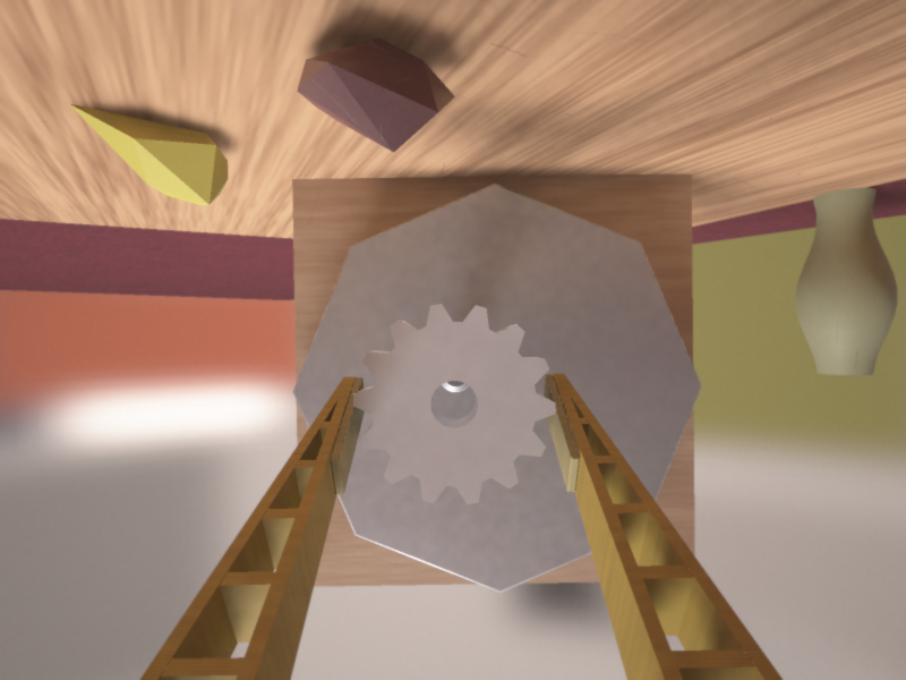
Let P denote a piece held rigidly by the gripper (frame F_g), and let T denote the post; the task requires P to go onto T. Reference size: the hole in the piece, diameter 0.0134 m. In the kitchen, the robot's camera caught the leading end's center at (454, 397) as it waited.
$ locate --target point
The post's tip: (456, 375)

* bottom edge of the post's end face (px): (456, 386)
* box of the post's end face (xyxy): [444, 363, 467, 386]
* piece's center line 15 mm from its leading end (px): (454, 404)
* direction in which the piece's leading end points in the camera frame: [0.00, -0.01, 1.00]
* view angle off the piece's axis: 7°
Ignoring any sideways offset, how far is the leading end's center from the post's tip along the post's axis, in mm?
Unclear from nearly end-on: probably 0 to 16 mm. A side view would help.
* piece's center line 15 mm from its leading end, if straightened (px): (454, 404)
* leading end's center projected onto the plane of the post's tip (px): (454, 394)
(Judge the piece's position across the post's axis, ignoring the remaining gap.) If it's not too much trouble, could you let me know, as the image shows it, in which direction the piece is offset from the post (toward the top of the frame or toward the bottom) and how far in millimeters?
Toward the bottom of the frame, 6.4 mm
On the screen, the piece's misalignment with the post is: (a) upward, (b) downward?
(b) downward
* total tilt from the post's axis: 0°
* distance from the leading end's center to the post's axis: 6.4 mm
